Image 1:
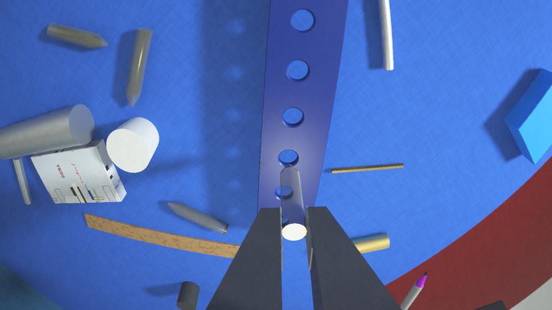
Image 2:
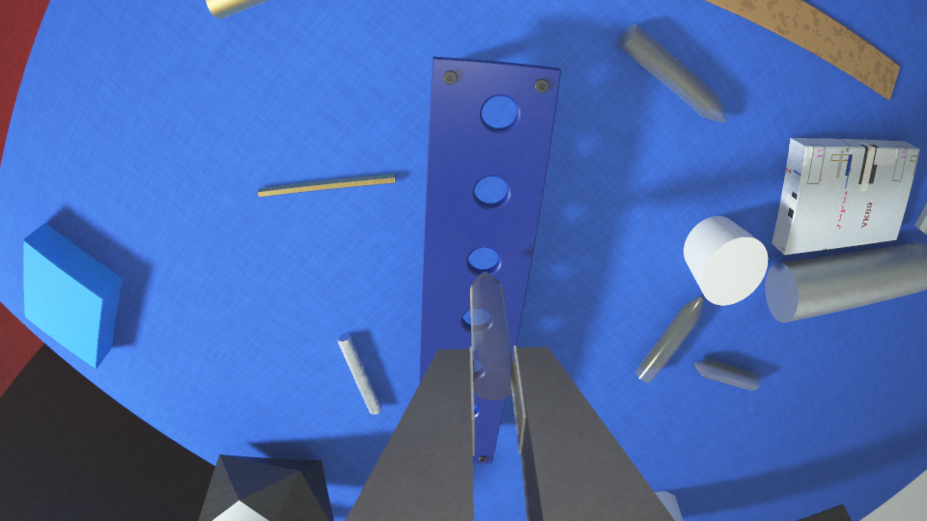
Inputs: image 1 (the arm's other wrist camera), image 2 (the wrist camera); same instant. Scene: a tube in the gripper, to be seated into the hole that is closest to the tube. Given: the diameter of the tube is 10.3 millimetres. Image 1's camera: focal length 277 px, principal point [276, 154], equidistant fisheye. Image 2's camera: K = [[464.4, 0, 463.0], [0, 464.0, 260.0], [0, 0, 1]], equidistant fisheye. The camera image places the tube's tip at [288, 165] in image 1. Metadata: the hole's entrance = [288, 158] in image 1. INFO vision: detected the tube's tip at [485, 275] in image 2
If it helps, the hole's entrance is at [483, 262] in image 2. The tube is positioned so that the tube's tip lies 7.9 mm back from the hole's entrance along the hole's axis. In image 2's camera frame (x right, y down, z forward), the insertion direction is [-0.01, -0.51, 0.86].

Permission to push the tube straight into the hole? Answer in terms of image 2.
Yes. It's lined up and straight, so push it straight in.
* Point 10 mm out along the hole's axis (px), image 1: [289, 167]
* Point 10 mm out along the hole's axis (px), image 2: [485, 278]
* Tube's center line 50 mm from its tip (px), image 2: [494, 384]
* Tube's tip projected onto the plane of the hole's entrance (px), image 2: [484, 262]
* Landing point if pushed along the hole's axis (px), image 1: [288, 158]
